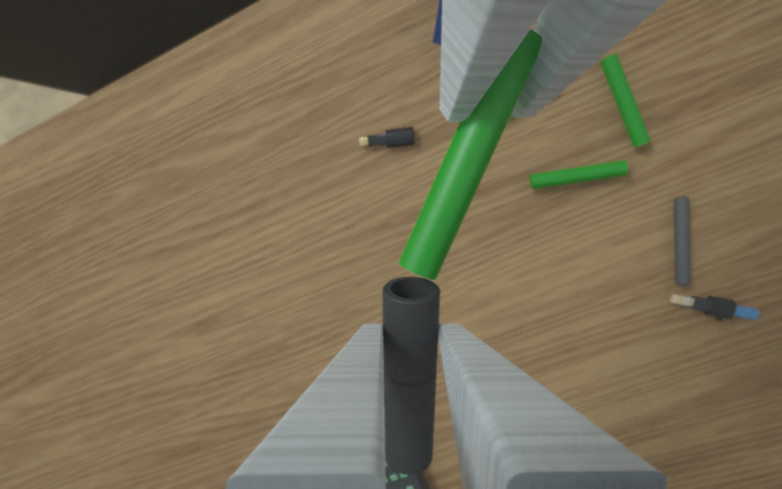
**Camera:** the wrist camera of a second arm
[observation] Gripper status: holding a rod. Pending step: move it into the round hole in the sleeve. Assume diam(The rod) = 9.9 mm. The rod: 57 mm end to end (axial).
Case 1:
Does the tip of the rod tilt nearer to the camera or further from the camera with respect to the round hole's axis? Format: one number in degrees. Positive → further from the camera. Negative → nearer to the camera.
-13
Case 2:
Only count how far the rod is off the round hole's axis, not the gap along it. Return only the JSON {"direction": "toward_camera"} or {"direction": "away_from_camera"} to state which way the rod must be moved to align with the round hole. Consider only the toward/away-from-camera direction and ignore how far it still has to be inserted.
{"direction": "toward_camera"}
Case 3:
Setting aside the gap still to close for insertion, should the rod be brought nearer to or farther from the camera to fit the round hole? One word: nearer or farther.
nearer
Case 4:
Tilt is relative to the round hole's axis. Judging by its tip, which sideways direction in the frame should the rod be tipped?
Right
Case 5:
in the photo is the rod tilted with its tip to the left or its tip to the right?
left
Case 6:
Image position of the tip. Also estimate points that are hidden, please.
(417,270)
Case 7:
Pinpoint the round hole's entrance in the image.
(411,288)
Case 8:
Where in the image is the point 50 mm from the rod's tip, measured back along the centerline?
(507,68)
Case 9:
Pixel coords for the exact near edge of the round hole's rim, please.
(410,298)
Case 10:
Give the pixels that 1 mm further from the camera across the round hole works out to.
1.9
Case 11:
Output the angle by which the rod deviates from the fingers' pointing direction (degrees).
41°
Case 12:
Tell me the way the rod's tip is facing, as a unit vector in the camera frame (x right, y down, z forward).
[-0.39, 0.91, 0.16]
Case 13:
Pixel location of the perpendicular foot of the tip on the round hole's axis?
(411,271)
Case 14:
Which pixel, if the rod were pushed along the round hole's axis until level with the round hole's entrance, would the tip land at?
(416,287)
